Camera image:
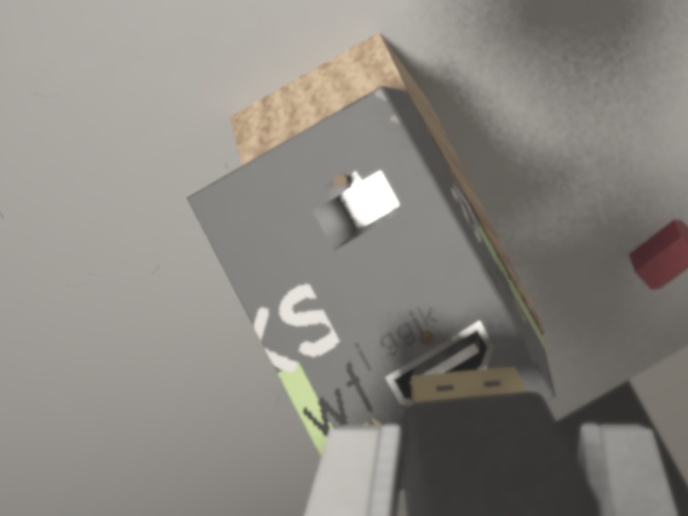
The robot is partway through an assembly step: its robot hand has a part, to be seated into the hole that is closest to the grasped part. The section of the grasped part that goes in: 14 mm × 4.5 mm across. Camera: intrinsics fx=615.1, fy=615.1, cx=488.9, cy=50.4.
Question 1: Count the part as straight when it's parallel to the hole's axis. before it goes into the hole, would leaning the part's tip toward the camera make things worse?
yes
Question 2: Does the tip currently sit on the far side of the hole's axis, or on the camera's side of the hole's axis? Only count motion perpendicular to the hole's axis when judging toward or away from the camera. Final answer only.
Camera's side
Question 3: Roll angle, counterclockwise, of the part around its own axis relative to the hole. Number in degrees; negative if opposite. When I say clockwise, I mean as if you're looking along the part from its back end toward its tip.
-30
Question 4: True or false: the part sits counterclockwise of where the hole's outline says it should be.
False.
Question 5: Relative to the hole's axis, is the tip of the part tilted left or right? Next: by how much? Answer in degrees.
Left, 11°
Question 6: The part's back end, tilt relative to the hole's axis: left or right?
Right
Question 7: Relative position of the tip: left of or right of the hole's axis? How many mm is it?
Right, 3.1 mm
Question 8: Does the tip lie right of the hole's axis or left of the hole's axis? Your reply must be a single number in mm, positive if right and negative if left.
3.1
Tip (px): (463, 387)
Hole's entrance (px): (443, 369)
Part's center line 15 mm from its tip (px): (483, 454)
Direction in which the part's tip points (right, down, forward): [-0.19, 0.04, 0.98]
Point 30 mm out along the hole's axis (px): (422, 494)
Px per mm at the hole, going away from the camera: 7.0
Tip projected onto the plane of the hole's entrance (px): (466, 360)
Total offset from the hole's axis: 3.6 mm
